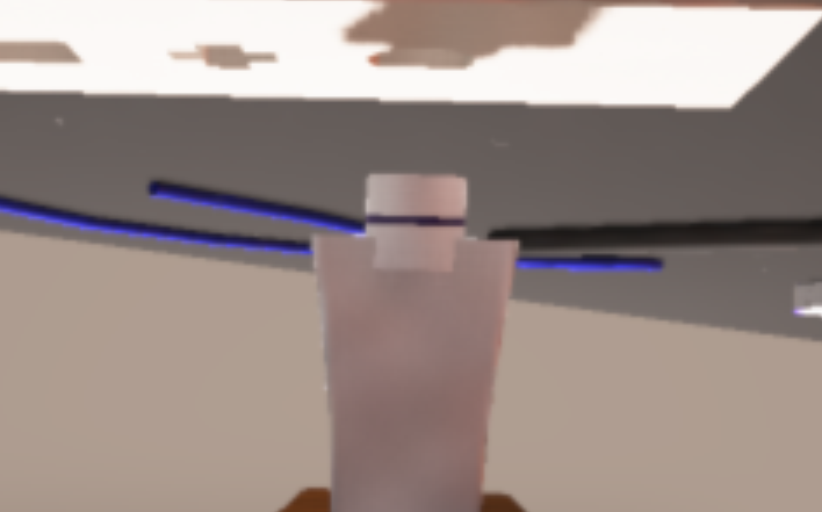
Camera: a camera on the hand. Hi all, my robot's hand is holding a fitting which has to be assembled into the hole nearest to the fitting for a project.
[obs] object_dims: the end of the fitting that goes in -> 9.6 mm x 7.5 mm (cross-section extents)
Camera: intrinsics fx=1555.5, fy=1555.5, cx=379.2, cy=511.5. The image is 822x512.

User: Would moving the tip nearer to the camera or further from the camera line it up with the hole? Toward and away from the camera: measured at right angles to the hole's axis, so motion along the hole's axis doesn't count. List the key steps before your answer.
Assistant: Tip at (417, 176), hole at (421, 61)
Gap along the axis ≈ 9.6 mm
Pushed straight in, it lands at (419, 75)
Its miss has a component of 13.8 px further from the camera
Scale that way ≈ 2.43 px/mm
Offset = 13.8 / 2.43 = 5.7 mm
Final answer: nearer
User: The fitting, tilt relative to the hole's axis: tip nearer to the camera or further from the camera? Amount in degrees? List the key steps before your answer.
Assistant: If it were straight, the fitting would be seen about 81° from end-on
It's seen about 88° from end-on
Its rear end leans 88 - 81 = 7° further from the camera, so its tip points nearer to the camera
Final answer: nearer, 7°
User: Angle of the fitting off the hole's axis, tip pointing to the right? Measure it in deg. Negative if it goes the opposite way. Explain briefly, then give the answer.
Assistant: Tip at (417, 176)
30 mm back along its center line: (406, 484)
If it were straight, that would be at (408, 488)
The difference has a component of 1.9 px to the left
At about 10.16 px/mm, that's 1.9 / 10.16 = 0.2 mm
Its rear end leans asin(0.2 / 30) = 0° that way
Final answer: 0
